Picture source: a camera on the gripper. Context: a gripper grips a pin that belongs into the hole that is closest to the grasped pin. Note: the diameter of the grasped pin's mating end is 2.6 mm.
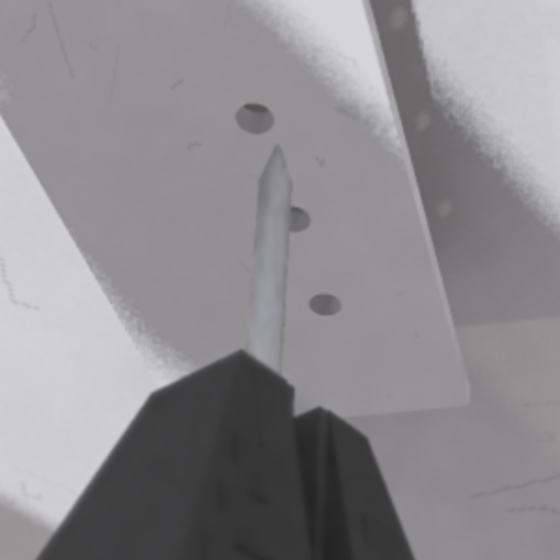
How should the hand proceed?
Swing the pin's back end 3° left and 2° closer to the camera, pivoting on its tip. Shift the pin 2.1 mm left and 2.5 mm farther from the camera. Then guide it straight in.
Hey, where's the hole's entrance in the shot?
x=254, y=118
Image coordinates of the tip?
x=277, y=146
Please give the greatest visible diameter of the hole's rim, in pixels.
39 px
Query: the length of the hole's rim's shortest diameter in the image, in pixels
30 px
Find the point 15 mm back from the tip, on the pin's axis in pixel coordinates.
x=268, y=295
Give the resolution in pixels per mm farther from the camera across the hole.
9.3
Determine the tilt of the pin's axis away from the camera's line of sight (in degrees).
45°
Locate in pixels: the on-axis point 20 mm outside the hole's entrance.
x=227, y=300
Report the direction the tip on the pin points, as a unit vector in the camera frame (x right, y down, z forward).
[0.02, -0.86, 0.51]
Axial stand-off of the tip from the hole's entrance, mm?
5.5 mm
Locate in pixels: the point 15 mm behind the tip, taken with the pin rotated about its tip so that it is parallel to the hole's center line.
x=258, y=288
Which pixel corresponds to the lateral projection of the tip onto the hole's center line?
x=247, y=164
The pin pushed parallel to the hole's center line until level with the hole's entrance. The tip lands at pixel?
x=283, y=100
